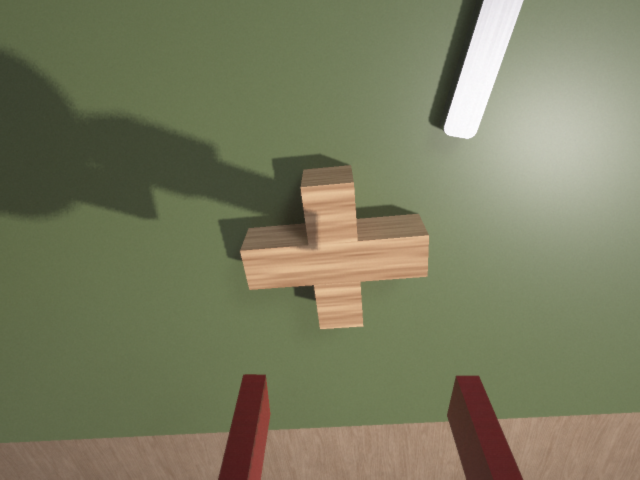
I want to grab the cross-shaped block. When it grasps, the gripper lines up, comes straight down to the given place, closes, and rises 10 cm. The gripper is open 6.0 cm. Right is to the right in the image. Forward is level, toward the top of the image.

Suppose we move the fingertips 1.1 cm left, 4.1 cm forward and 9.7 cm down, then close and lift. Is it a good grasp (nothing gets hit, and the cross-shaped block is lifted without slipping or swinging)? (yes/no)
yes

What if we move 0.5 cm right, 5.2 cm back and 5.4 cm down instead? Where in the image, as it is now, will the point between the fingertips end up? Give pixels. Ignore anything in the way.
(356, 374)

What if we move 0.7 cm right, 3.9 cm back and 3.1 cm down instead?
(365, 394)

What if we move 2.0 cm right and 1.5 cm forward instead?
(426, 362)

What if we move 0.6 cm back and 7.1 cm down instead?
(348, 281)

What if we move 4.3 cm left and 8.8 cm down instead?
(265, 253)

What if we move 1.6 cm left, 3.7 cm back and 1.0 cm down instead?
(313, 434)
